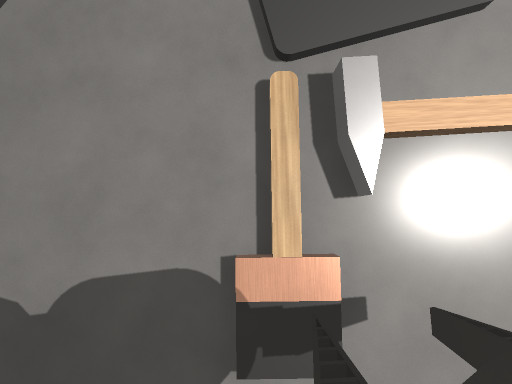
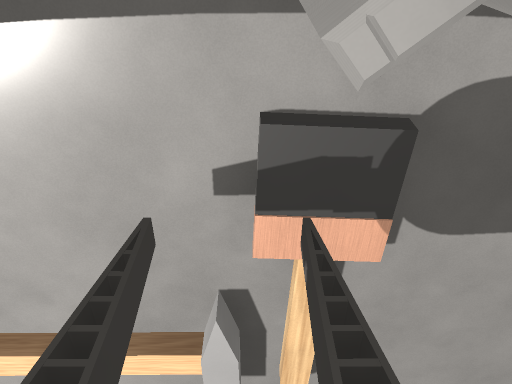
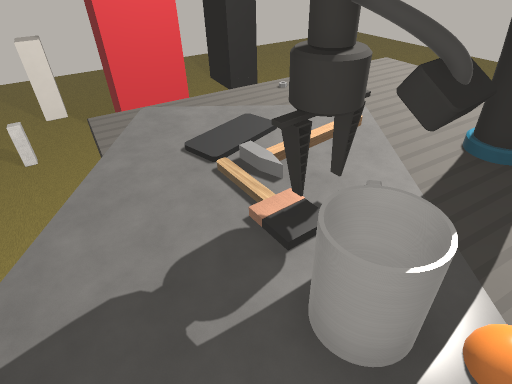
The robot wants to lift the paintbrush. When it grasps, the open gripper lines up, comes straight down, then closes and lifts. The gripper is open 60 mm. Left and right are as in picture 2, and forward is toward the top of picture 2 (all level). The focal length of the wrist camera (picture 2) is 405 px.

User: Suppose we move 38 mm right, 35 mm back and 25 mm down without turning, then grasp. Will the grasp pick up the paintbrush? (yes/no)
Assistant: no

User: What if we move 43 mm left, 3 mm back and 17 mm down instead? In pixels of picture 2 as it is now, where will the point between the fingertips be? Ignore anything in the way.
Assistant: (131, 211)

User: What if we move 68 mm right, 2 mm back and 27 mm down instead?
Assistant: (377, 195)
